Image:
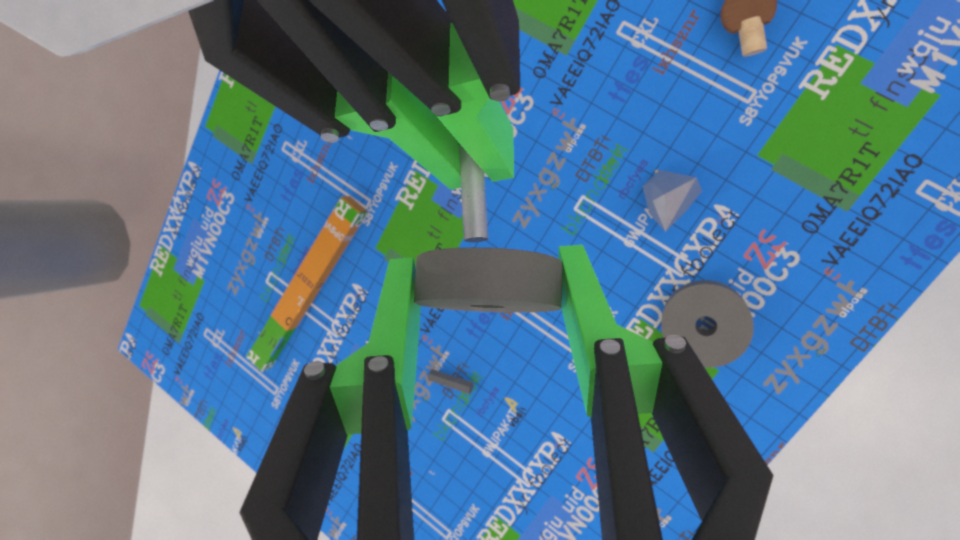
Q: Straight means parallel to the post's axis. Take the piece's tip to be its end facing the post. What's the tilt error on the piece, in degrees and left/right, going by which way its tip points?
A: 6° right

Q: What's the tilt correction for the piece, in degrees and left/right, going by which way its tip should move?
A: 6° left

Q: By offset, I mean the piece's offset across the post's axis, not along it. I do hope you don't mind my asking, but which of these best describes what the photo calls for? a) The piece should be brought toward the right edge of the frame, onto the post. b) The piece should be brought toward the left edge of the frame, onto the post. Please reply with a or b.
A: b
